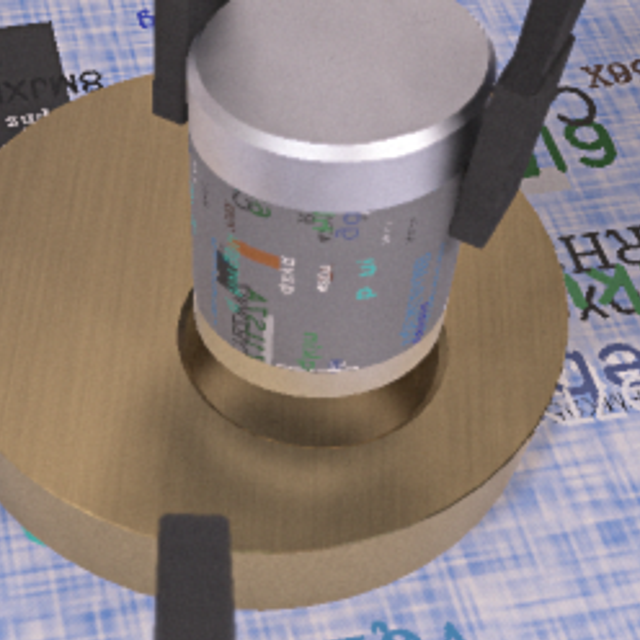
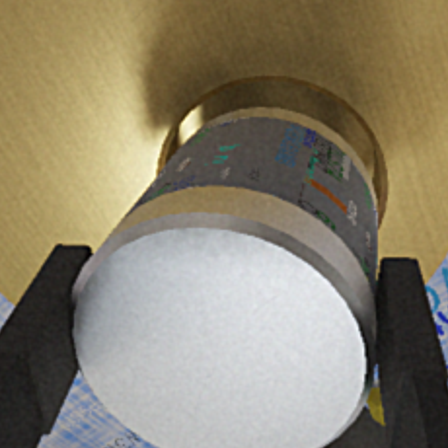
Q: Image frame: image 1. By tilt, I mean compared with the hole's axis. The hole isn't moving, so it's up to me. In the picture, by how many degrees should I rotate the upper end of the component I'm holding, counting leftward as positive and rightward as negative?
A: -4.8°
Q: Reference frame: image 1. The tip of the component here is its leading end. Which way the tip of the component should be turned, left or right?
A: It should be turned to the left.
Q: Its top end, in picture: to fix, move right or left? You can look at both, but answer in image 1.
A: right
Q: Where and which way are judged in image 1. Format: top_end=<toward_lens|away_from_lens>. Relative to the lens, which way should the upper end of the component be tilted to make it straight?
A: top_end=toward_lens
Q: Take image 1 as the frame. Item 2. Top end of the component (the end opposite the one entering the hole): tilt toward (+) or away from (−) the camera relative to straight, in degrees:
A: -3.2°
